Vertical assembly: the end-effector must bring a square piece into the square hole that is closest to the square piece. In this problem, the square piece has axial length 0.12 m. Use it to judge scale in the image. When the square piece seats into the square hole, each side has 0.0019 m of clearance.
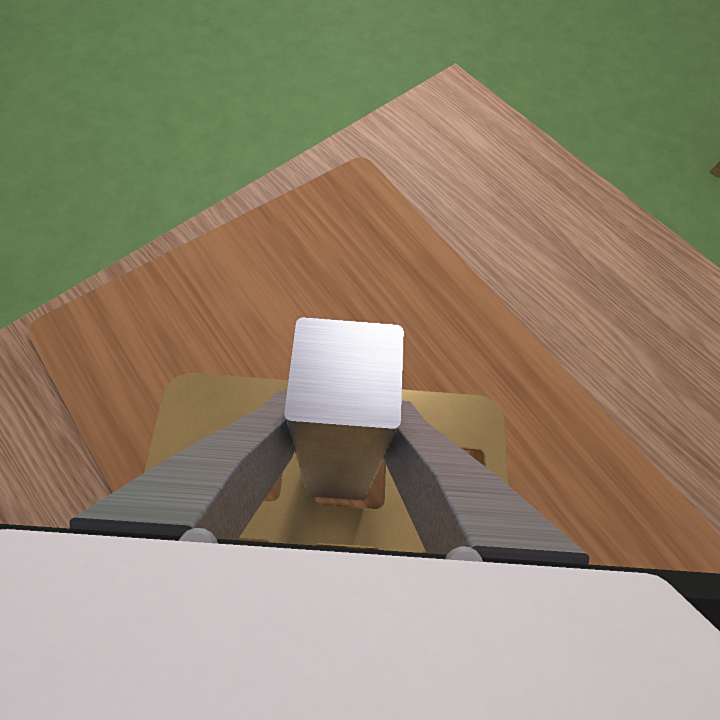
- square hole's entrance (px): (351, 472)
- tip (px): (338, 468)
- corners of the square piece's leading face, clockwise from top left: (312, 437), (369, 441), (366, 500), (306, 496)
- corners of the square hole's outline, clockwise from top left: (321, 437), (385, 442), (383, 509), (314, 504)
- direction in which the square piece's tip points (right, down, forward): [-0.06, 0.40, 0.91]
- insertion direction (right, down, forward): [-0.06, 0.40, 0.92]
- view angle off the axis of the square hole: 10.7°
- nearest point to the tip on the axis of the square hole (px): (351, 471)
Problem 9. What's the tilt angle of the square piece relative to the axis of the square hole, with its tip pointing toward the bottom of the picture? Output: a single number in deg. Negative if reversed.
0.4
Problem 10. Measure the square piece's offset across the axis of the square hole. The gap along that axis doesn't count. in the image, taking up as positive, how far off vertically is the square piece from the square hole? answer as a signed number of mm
+1.6 mm
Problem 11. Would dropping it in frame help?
Yes
